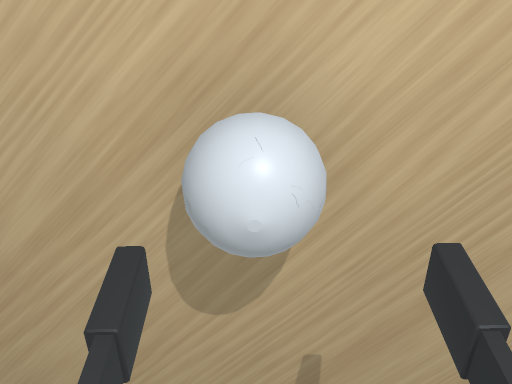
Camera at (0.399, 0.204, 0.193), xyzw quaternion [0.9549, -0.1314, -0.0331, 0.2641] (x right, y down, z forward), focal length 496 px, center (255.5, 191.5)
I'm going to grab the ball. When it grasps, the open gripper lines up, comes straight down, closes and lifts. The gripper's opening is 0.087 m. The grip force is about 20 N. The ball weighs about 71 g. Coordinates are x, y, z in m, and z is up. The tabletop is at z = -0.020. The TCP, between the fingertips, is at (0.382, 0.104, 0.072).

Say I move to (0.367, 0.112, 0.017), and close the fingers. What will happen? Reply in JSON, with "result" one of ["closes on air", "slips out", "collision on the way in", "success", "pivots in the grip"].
{"result": "success"}

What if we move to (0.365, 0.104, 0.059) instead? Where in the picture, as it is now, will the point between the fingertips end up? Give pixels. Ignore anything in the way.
(236, 254)
